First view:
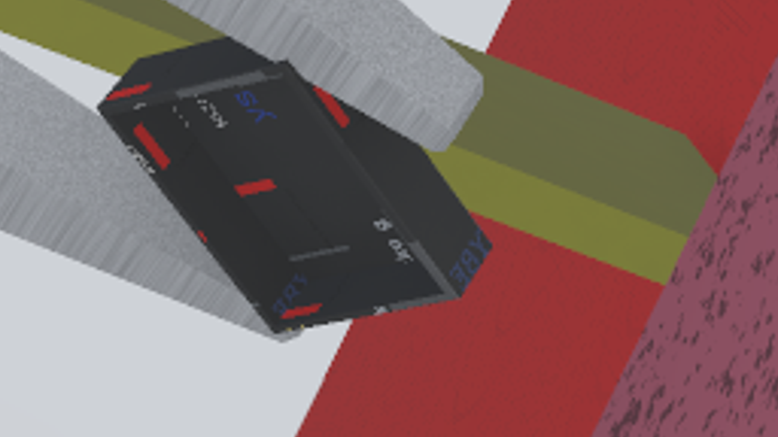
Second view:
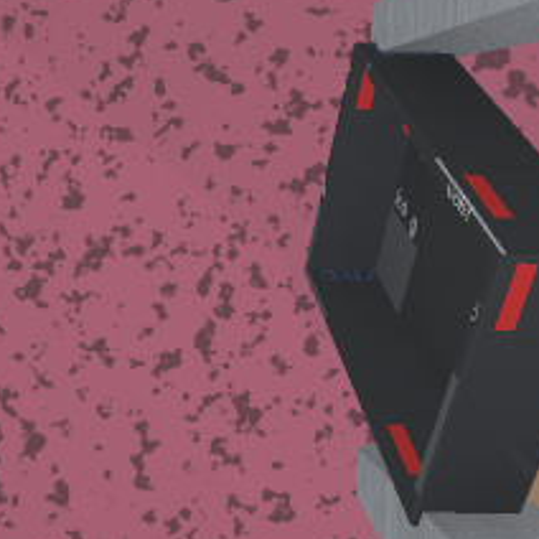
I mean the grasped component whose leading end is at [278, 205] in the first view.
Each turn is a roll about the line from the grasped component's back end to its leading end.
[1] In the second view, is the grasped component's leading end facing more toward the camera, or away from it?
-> toward

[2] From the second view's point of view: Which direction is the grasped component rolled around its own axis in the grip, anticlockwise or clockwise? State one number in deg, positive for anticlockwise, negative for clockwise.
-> -30
